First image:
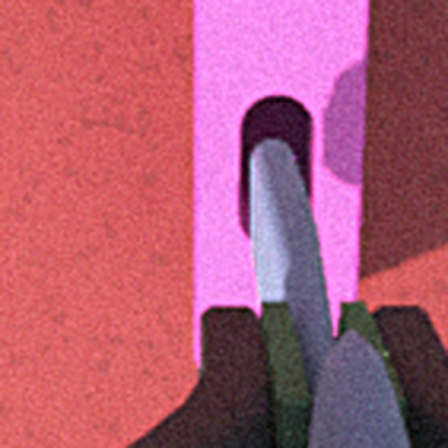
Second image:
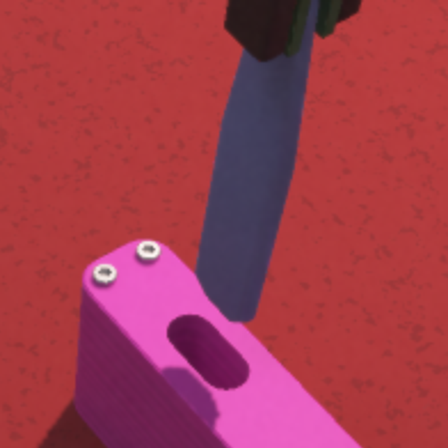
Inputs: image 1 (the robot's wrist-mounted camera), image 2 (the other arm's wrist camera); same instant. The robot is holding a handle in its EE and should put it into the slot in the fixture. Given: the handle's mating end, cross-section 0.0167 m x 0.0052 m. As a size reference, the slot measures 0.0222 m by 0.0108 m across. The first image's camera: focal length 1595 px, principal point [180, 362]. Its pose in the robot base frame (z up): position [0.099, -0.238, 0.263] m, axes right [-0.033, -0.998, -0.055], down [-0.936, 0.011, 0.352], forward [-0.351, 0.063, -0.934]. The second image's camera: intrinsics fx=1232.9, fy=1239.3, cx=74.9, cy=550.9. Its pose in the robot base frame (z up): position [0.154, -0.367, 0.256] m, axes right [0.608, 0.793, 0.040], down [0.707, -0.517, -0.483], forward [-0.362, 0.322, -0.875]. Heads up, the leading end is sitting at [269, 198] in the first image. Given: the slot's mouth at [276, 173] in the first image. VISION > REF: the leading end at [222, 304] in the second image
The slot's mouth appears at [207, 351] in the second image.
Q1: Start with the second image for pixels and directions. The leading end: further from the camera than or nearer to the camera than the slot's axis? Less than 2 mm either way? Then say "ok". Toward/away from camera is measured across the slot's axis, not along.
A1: ok
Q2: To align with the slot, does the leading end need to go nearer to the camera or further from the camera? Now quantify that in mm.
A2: 0.4 mm nearer
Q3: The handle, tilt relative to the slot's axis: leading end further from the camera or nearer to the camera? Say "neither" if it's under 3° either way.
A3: further
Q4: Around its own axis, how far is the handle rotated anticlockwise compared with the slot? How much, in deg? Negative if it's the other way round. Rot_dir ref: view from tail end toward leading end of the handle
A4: 0
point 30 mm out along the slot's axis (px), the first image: [276, 232]
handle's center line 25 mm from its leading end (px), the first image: [281, 243]
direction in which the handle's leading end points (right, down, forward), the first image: [0.00, -0.31, 0.95]
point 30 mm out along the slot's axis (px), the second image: [228, 254]
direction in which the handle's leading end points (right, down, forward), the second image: [-0.03, 0.42, 0.91]
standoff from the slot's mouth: 15.1 mm
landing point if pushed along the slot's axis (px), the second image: [212, 350]
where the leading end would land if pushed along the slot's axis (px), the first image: [270, 170]
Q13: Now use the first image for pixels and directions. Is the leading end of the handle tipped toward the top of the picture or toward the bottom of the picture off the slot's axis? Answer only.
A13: down
